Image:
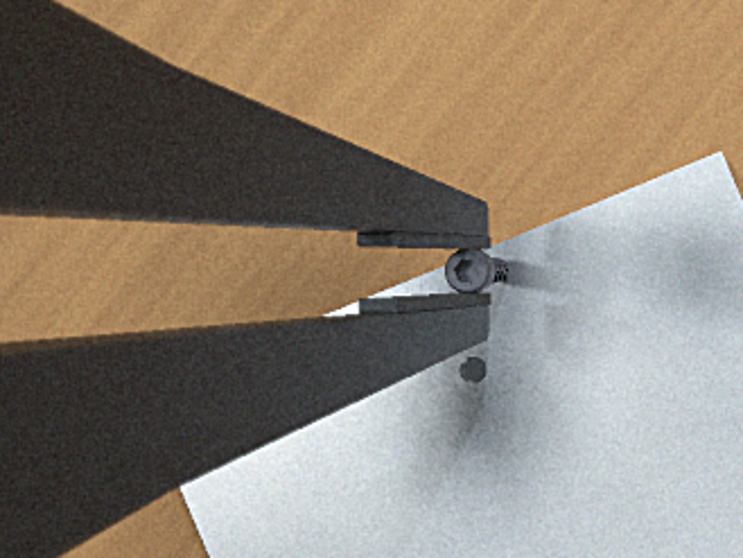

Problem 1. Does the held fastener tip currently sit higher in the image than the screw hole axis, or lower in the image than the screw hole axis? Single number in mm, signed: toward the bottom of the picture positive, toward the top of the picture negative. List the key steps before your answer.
Tip at [496, 270], screw hole at [473, 370]
Gap along the axis ≈ 1.9 mm
Pushed straight in, it lands at [499, 270]
Its miss has a component of 99.9 px toward the top of the picture
Scale that way ≈ 6.37 px/mm
Offset = 99.9 / 6.37 = 15.7 mm
Answer: -15.7
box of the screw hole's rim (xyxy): [459, 356, 487, 383]
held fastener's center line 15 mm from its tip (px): [473, 270]
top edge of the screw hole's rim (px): [473, 356]
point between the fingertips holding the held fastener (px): [476, 270]
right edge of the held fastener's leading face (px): [509, 270]
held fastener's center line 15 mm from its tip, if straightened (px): [474, 269]
